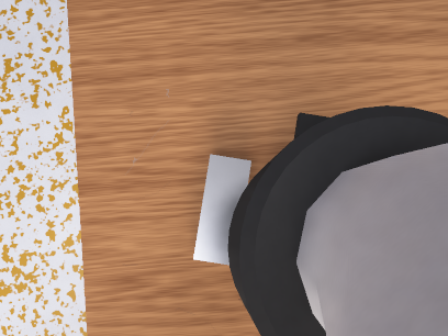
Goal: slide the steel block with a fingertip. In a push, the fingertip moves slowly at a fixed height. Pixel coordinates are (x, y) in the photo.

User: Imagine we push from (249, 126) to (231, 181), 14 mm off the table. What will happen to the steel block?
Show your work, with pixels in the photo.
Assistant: In the photo, it goes mostly down.
The center of mass is at (221, 210).
The push's line passes through the center of mass.
Pushing down, through the center of mass, slides it with almost no turn.
Answer: It slides along with almost no turn.
